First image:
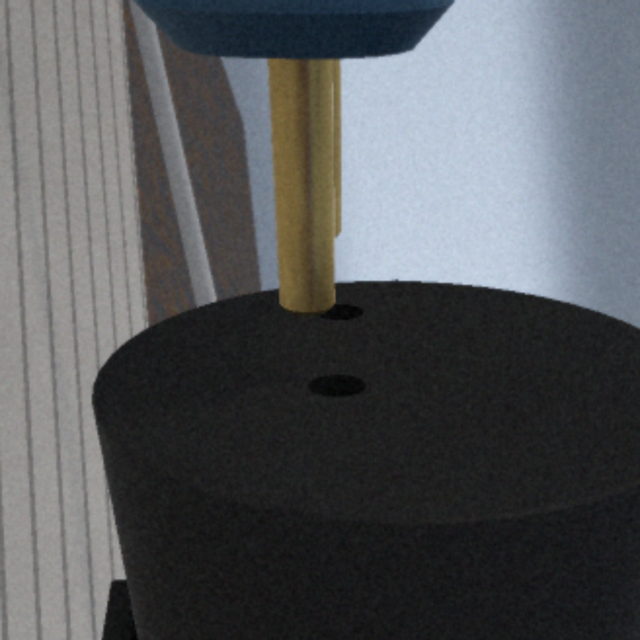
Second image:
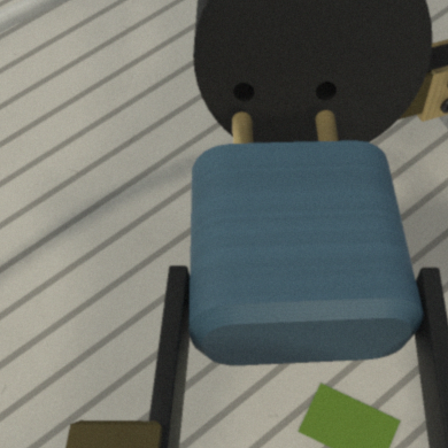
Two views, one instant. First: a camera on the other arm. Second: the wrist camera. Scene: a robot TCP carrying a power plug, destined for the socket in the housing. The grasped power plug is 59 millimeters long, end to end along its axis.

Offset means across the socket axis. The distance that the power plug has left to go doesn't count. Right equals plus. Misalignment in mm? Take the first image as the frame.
-2.1 mm
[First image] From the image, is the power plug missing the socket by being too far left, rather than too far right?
Yes
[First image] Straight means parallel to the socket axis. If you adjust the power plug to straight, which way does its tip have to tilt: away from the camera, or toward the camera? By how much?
Toward the camera, 2 degrees
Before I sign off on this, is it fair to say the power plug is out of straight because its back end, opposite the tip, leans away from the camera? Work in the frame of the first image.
No
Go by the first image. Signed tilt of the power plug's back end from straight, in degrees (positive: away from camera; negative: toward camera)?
-2°
